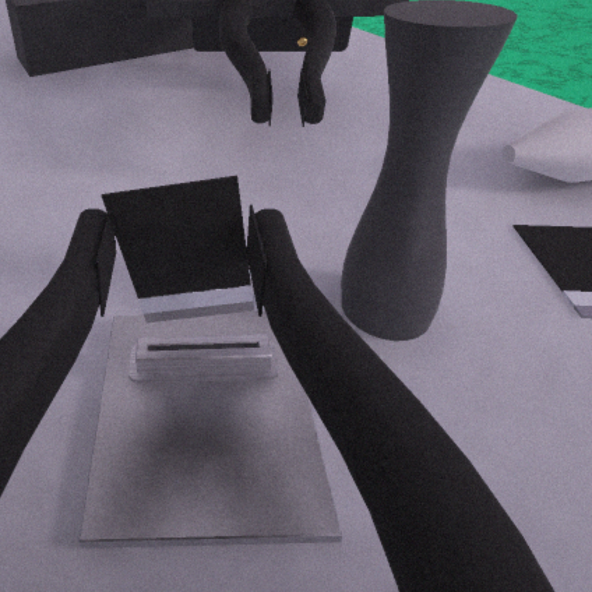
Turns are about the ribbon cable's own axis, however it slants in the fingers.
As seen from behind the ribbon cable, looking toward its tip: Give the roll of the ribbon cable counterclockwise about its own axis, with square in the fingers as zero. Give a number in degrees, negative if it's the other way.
1.1
